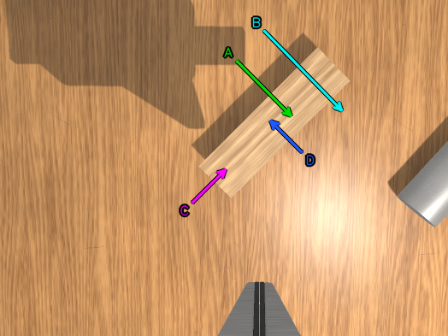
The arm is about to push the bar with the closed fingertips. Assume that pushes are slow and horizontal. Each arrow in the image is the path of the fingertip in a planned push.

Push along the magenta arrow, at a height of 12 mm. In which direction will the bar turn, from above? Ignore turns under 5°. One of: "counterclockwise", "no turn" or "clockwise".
no turn
